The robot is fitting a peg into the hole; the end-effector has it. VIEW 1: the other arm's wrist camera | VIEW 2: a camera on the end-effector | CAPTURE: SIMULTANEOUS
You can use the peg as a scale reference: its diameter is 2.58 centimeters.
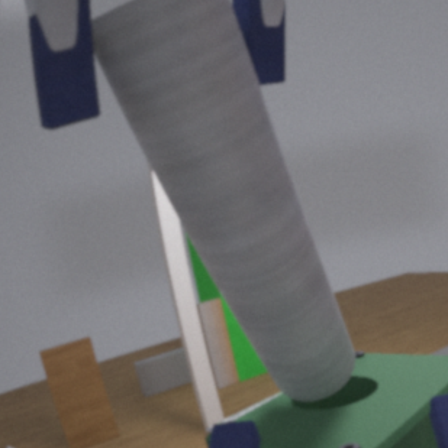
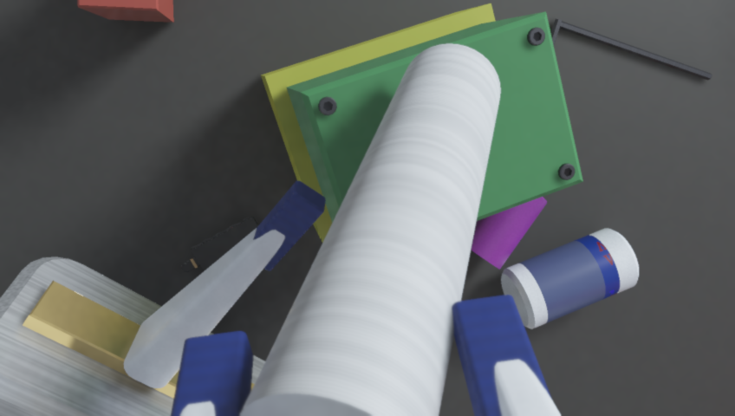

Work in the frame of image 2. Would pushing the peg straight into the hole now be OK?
No. Swing the peg's back end 28° up in the image and 23° farther from the camera, pivoting on its tip. Shift the peg 7 mm down in the image and 2 mm farther from the camera. Then slide it straight in.
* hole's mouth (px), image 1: (334,391)
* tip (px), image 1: (313,364)
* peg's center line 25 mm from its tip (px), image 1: (287,309)
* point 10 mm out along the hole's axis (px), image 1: (328,359)
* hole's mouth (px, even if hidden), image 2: (443,116)
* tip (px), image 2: (450,90)
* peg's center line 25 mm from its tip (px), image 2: (434,138)
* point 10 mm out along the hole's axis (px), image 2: (455,119)
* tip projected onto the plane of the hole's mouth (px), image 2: (441,89)
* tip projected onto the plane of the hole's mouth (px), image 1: (318,388)

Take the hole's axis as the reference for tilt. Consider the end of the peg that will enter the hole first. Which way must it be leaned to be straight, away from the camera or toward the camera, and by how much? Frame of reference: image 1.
Toward the camera, 35°
